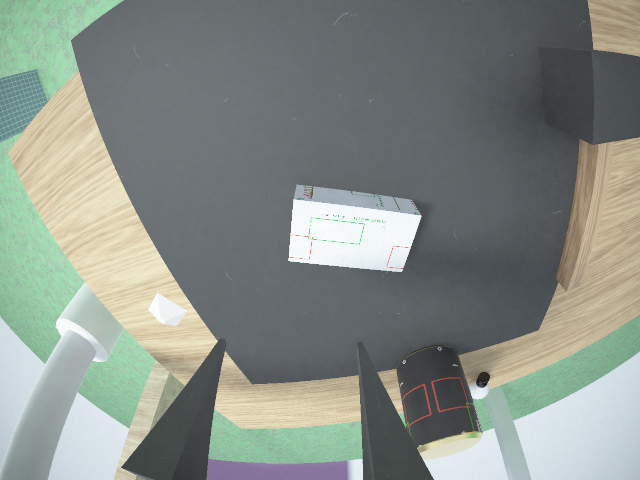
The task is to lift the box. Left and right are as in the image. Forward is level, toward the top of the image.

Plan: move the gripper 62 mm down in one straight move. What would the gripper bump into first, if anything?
Nothing

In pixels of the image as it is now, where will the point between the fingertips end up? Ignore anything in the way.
(298, 261)
